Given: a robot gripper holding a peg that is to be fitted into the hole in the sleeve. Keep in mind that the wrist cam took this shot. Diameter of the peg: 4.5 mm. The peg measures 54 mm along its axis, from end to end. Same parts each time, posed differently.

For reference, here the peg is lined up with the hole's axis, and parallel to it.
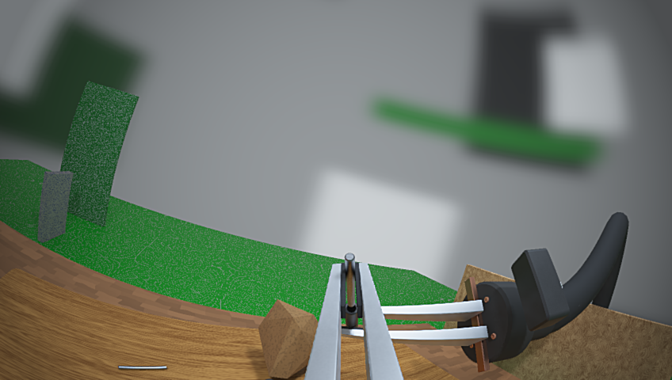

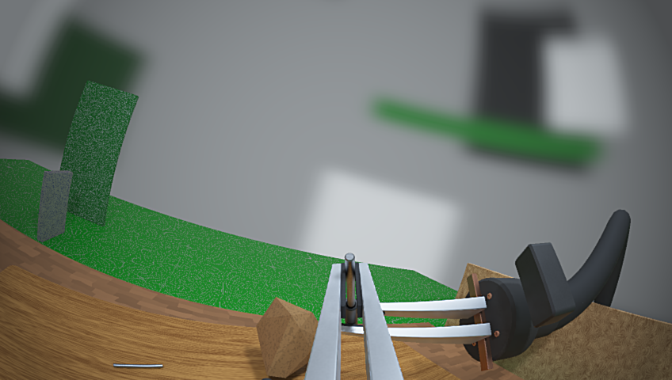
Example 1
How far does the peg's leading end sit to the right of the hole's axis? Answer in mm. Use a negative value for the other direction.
0.3

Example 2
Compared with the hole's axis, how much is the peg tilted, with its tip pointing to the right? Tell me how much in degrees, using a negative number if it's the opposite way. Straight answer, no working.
0
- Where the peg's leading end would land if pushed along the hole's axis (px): [351, 304]

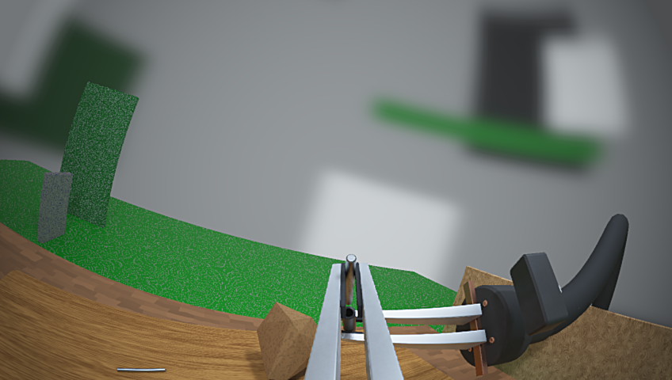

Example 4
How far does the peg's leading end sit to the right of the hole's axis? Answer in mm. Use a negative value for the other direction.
0.3

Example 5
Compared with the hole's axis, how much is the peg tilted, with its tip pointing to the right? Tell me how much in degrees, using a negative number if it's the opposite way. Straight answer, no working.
-2
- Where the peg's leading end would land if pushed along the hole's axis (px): [348, 307]

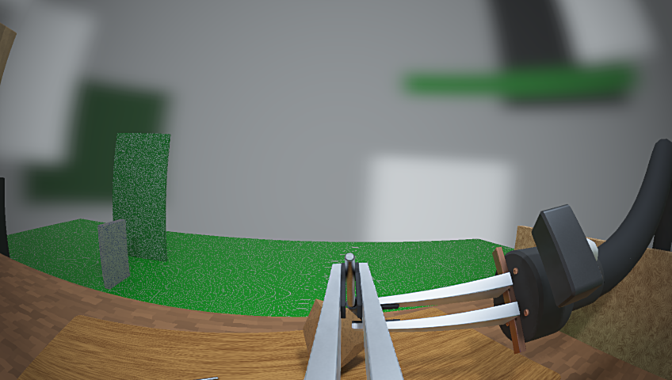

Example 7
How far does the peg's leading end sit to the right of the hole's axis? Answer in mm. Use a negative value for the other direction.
0.0

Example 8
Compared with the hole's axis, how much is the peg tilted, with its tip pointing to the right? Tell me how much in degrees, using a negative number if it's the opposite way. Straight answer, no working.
-17
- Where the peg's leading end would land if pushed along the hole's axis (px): [352, 305]

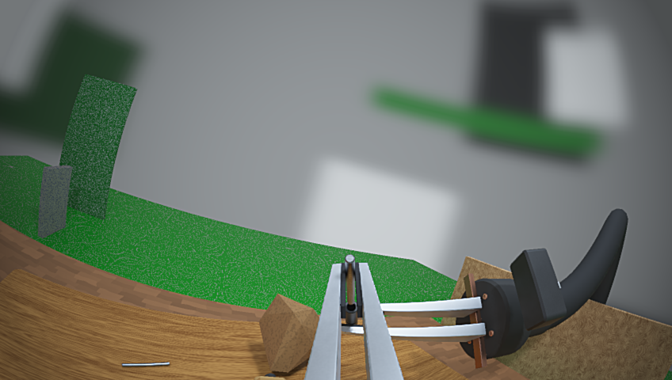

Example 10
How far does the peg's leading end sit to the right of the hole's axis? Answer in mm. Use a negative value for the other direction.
0.0

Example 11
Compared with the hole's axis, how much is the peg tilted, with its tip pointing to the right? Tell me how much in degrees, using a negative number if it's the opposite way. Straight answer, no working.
0
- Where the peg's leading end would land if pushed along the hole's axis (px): [351, 306]

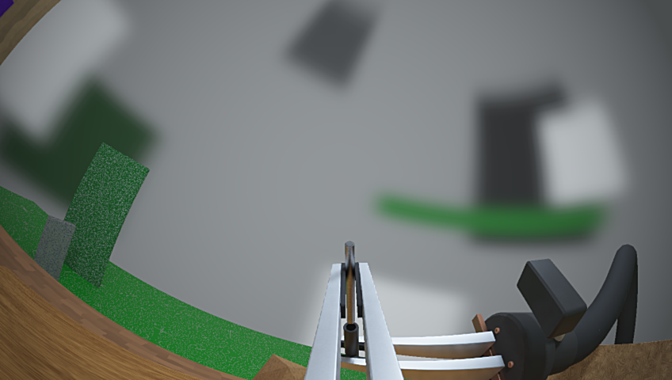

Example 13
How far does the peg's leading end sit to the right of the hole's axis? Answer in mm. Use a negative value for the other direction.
0.1

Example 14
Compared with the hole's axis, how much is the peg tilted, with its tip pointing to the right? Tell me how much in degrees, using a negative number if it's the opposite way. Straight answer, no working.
-1
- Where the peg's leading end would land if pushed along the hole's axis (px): [351, 328]

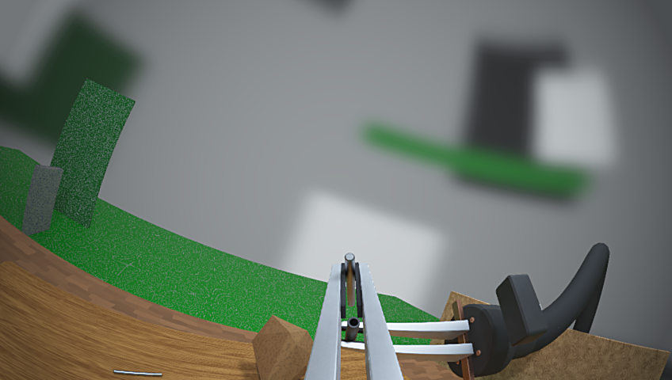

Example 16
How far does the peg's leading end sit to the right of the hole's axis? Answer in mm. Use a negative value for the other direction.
-3.8

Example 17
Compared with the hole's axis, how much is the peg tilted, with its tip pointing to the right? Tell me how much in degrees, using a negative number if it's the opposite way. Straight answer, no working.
4
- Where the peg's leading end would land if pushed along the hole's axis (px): [348, 322]

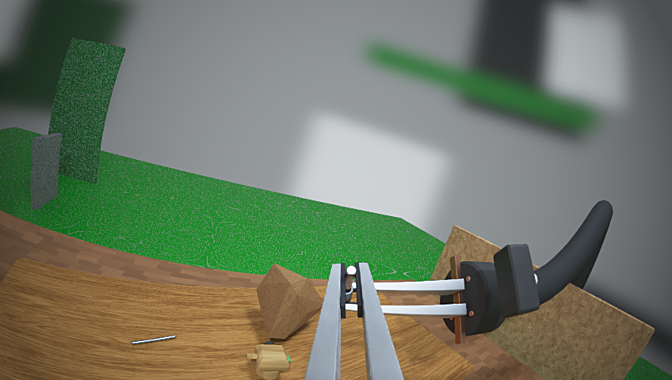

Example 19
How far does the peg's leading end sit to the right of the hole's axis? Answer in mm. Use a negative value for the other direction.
0.1

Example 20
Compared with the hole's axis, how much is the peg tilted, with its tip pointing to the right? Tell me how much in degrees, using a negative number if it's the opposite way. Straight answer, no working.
0
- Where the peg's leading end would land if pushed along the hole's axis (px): [347, 293]
